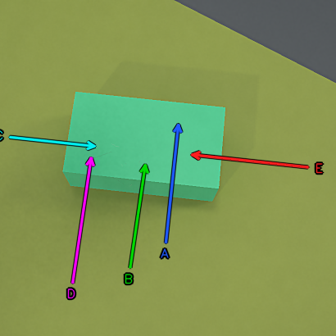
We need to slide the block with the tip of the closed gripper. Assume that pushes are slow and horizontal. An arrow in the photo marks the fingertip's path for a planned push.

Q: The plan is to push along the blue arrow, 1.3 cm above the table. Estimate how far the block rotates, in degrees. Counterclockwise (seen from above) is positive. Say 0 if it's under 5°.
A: 42
